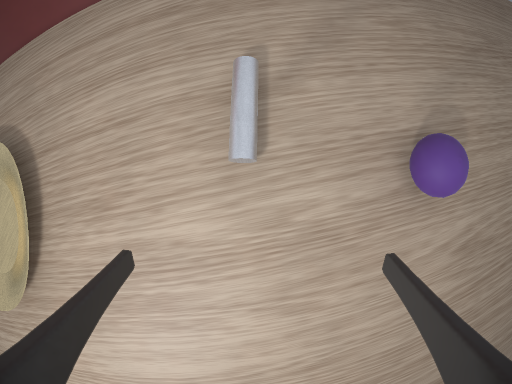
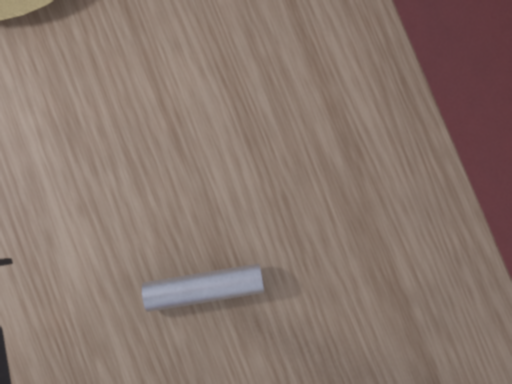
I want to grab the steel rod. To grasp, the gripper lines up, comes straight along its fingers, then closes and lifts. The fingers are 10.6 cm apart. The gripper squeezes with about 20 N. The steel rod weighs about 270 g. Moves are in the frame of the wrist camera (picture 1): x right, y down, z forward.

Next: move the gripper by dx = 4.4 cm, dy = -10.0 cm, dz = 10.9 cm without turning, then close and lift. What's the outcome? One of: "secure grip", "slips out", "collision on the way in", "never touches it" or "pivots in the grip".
collision on the way in

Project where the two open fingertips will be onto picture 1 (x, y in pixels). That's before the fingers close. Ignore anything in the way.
(246, 106) and (366, 112)
